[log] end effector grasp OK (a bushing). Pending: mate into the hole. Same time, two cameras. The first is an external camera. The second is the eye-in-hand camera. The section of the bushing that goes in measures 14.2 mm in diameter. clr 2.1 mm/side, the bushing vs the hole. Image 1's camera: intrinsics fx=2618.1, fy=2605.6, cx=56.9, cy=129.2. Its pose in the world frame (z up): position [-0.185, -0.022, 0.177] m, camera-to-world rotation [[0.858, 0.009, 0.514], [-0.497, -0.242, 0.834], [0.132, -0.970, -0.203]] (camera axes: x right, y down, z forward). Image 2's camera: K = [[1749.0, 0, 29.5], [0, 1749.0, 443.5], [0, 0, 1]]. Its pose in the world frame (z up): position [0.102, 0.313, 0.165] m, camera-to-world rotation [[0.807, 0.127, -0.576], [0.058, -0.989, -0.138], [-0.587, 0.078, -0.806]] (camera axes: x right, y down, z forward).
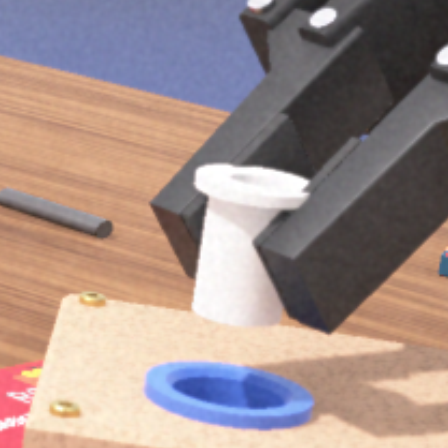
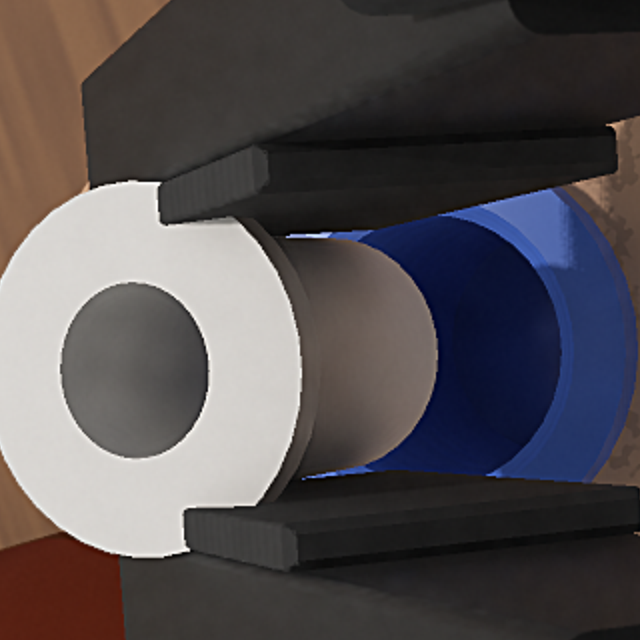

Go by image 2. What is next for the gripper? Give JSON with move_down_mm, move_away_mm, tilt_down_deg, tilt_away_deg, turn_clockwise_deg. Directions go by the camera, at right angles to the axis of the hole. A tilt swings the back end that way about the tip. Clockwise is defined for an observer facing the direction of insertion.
{"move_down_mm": 0.4, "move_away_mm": -0.5, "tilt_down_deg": 0, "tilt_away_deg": 0, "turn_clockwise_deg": 0}
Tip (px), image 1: [236, 313]
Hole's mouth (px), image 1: [229, 387]
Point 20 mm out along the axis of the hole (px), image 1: [247, 268]
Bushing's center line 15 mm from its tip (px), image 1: [250, 223]
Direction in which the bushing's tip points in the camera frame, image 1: [-0.13, 0.97, 0.20]
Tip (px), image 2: [328, 354]
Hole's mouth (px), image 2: [419, 352]
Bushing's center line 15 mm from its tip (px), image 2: [203, 365]
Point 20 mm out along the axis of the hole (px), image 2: [277, 365]
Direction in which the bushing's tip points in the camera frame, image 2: [0.59, -0.08, 0.81]
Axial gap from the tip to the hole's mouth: 12 mm
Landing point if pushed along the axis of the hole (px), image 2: [411, 347]
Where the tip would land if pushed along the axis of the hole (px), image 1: [225, 387]
